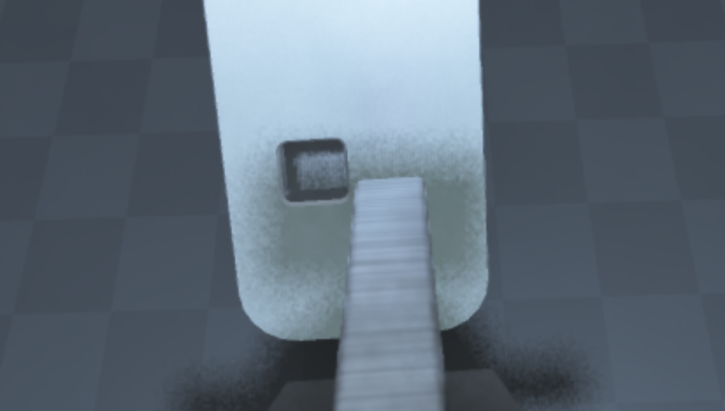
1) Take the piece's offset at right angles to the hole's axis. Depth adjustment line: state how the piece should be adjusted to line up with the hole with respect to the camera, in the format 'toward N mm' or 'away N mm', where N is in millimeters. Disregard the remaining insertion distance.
away 5.0 mm

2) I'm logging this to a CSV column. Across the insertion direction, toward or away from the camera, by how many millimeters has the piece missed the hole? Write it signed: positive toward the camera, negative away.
5.0

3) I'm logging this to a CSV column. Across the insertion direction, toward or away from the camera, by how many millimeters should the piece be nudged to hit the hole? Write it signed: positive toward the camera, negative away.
-5.0

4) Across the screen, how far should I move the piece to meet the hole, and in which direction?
18.5 mm to the left

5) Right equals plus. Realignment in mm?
-18.5 mm
